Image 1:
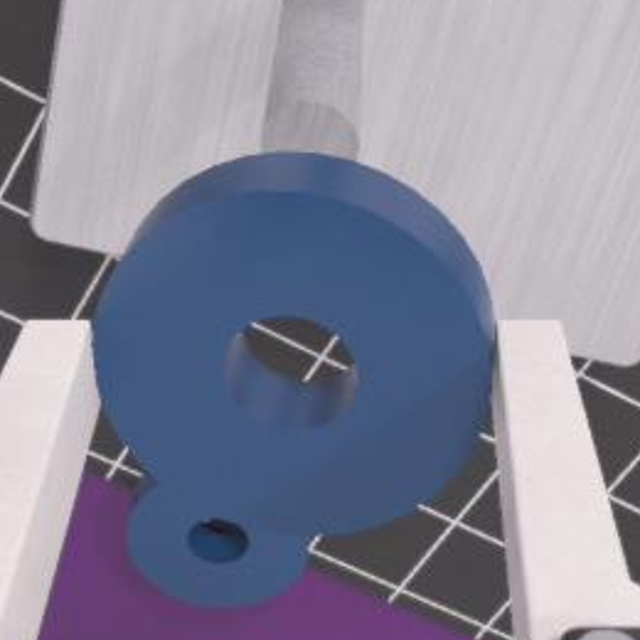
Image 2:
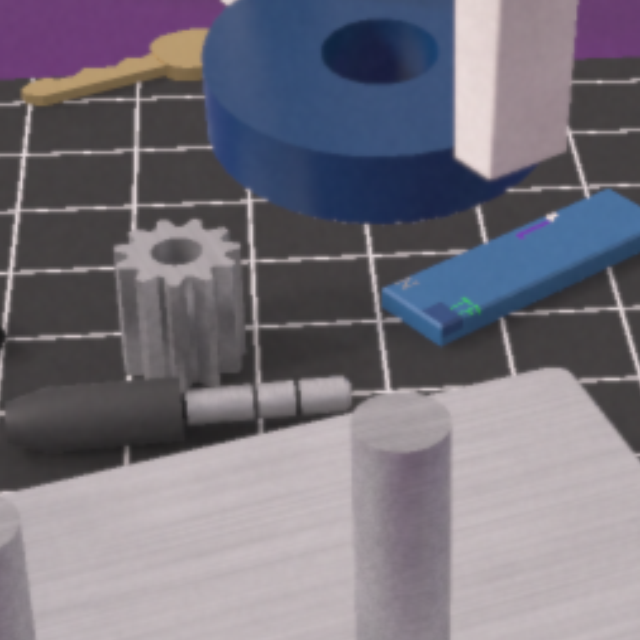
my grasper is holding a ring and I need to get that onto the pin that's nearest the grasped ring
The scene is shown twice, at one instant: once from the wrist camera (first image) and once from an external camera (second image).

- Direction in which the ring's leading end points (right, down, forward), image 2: [-0.03, 0.76, 0.65]
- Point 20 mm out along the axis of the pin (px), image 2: (399, 286)
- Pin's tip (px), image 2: (401, 421)
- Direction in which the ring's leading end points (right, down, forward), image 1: [0.09, -0.48, 0.87]
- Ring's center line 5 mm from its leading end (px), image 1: (296, 351)
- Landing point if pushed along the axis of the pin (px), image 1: (320, 137)
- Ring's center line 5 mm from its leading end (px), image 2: (380, 83)
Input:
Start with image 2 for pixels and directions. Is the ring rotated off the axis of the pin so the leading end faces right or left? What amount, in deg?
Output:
1° right
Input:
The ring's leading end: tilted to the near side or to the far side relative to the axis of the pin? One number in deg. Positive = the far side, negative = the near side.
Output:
7
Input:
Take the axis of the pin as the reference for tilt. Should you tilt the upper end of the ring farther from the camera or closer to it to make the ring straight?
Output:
farther
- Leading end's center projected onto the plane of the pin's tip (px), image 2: (386, 419)
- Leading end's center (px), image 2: (381, 119)
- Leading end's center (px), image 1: (303, 326)
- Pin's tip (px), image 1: (309, 146)
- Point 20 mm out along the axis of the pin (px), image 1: (301, 226)
